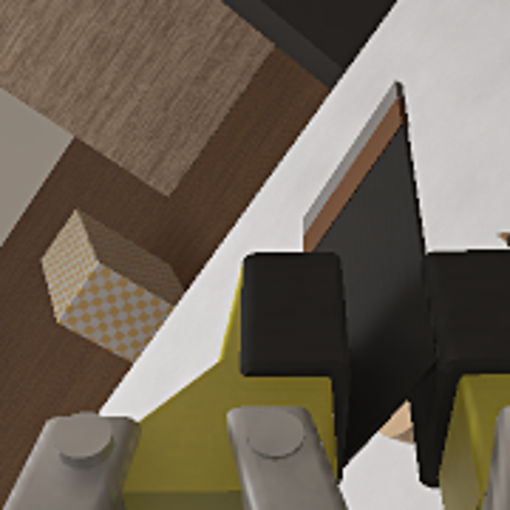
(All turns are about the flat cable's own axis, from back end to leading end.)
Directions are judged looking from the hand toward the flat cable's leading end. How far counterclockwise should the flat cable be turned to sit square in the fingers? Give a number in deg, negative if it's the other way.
27

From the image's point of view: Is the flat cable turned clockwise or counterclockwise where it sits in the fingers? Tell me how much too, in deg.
27° clockwise

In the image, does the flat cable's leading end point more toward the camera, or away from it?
Away

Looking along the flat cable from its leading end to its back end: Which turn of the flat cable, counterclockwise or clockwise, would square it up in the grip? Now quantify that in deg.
27° clockwise
